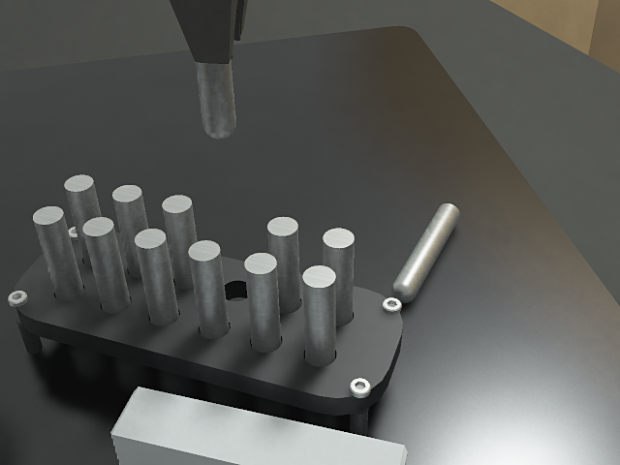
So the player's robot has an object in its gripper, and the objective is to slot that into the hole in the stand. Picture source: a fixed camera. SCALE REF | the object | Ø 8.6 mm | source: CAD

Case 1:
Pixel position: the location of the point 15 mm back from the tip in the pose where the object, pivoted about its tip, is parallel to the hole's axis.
(215, 84)
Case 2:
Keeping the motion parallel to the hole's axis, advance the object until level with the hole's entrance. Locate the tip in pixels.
(237, 299)
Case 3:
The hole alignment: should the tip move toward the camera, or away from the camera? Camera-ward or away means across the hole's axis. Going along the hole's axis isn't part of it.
away
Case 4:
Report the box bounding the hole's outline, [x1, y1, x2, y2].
[221, 280, 251, 301]
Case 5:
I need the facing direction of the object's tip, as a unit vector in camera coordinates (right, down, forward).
[0.02, 0.77, 0.64]
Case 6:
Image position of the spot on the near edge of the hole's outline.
(237, 301)
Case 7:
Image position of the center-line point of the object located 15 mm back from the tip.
(215, 84)
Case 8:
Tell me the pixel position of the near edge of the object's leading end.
(221, 140)
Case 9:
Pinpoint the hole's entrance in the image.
(236, 290)
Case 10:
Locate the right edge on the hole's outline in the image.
(251, 289)
